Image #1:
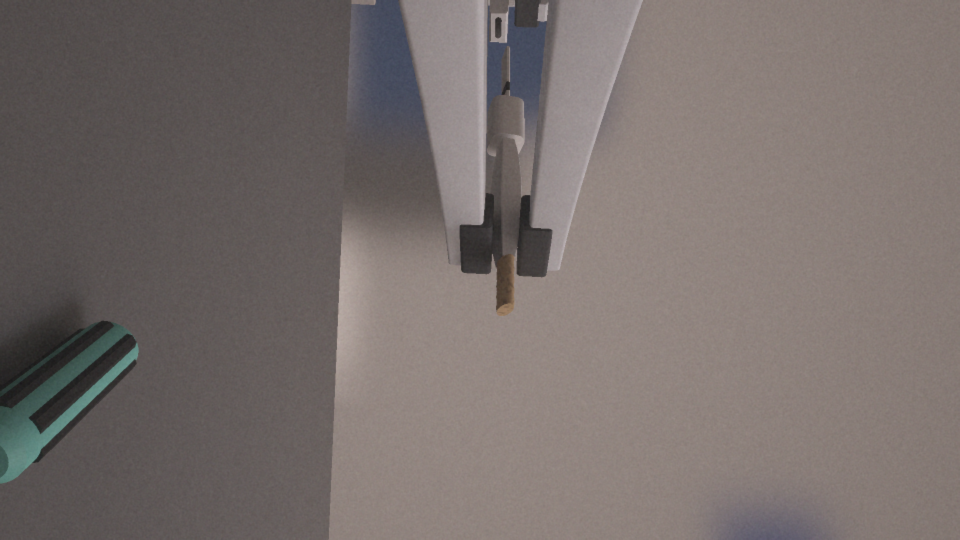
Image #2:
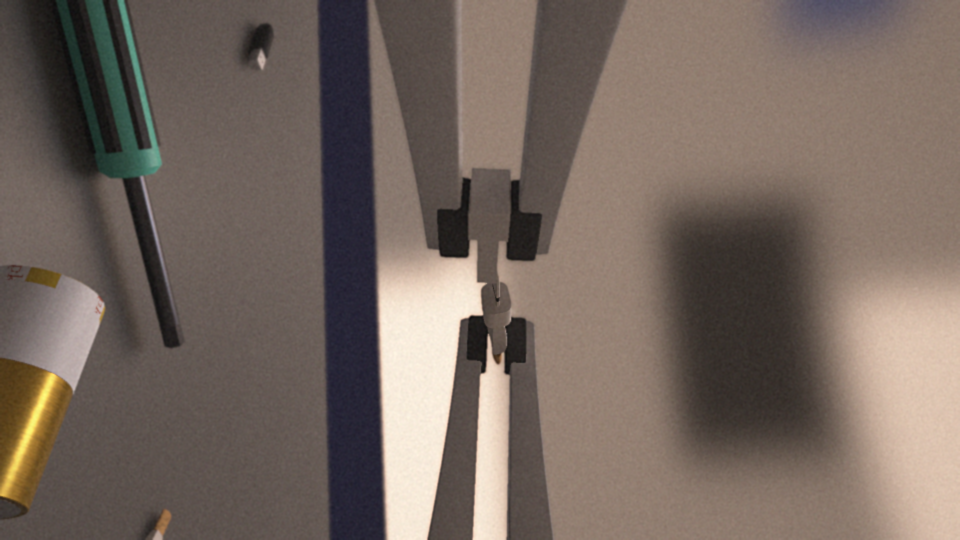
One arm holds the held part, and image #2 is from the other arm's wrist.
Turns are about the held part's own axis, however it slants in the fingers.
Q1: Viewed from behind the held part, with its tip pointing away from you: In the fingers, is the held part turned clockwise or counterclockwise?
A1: clockwise

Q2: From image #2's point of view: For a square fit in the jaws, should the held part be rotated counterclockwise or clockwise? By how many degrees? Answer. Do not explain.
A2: clockwise, 14 degrees

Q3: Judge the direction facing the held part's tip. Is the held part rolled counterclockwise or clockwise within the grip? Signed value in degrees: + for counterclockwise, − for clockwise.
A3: +14

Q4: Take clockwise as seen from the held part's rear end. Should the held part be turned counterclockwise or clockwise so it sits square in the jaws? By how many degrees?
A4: counterclockwise, 14 degrees
